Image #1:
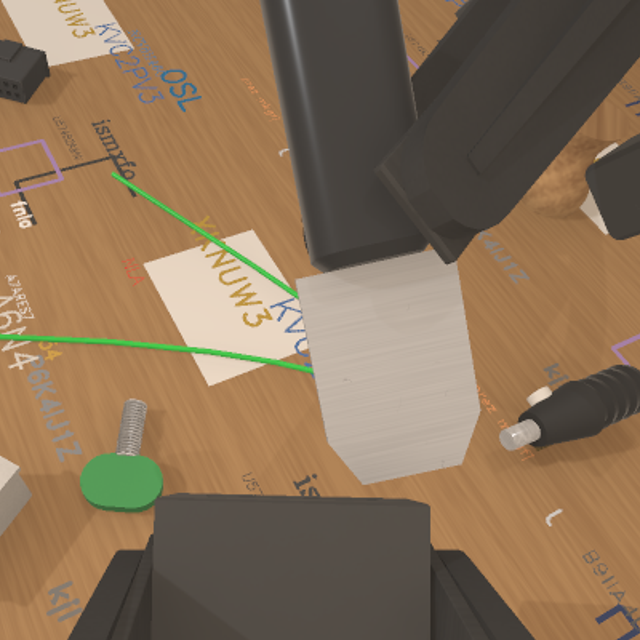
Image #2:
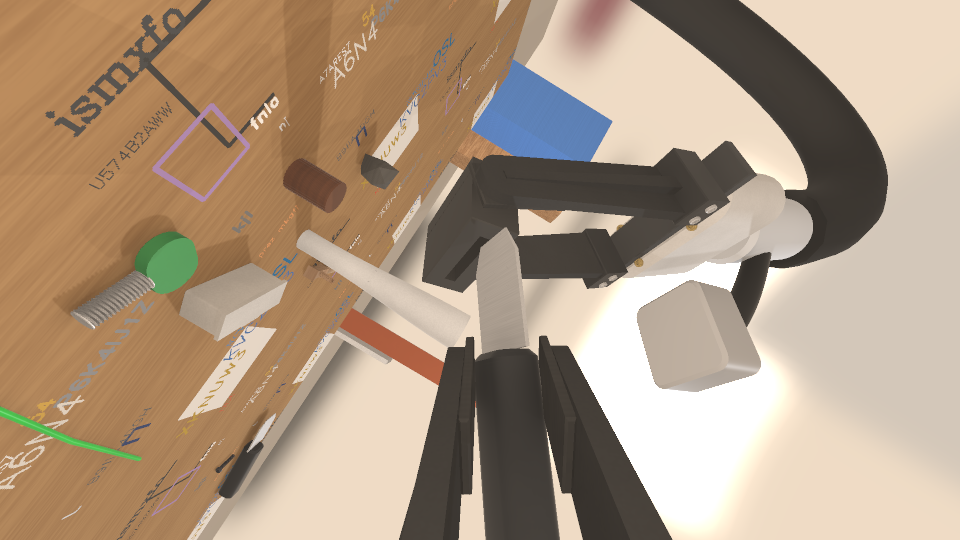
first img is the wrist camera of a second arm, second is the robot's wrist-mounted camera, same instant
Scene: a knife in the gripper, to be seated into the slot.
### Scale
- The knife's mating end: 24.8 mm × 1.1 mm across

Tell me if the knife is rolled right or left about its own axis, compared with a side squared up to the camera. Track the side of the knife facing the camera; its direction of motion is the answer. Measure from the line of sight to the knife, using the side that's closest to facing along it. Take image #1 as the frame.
Right
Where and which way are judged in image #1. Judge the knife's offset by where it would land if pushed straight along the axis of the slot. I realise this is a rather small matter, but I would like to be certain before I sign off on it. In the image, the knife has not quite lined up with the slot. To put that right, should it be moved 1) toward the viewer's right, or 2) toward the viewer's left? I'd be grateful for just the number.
2
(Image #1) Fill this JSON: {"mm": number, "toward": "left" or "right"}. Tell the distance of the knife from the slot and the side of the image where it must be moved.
{"mm": 19.3, "toward": "left"}
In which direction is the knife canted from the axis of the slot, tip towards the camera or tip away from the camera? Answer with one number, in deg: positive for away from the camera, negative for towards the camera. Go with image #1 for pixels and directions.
+14
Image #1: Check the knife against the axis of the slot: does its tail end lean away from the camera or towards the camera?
Towards
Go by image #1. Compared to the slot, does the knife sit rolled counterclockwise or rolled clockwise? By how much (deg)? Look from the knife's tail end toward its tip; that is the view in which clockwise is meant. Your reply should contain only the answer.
Counterclockwise, 3°
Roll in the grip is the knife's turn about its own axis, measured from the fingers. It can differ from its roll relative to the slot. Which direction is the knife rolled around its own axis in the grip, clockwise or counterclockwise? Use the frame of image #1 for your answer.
Clockwise
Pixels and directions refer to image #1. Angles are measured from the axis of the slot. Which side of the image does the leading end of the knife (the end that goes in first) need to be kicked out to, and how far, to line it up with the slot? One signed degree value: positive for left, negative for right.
11°
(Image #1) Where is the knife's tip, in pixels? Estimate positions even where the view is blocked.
[411, 474]
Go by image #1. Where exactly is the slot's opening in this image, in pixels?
[291, 497]
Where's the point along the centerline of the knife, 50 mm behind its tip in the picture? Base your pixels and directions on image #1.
[354, 156]
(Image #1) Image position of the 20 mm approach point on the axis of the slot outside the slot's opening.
[293, 375]
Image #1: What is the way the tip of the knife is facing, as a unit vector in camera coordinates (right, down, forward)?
[0.21, 0.97, 0.14]
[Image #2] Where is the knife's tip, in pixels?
[492, 238]
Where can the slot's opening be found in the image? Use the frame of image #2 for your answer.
[466, 260]
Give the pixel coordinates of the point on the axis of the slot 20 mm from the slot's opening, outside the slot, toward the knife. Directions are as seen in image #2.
[464, 311]
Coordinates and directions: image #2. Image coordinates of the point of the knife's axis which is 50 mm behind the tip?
[509, 413]
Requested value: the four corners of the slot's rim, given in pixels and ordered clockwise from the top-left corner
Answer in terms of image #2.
[480, 236], [491, 240], [454, 281], [444, 278]
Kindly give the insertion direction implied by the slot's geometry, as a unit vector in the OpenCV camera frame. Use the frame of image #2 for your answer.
[0.01, -0.82, 0.57]
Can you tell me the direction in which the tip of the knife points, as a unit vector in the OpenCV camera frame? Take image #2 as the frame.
[-0.08, -0.95, 0.31]
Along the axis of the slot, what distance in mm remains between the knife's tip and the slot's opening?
4.2 mm
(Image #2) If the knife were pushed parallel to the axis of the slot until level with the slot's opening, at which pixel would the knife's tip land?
[492, 227]
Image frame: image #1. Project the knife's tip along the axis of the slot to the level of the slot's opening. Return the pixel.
[411, 500]
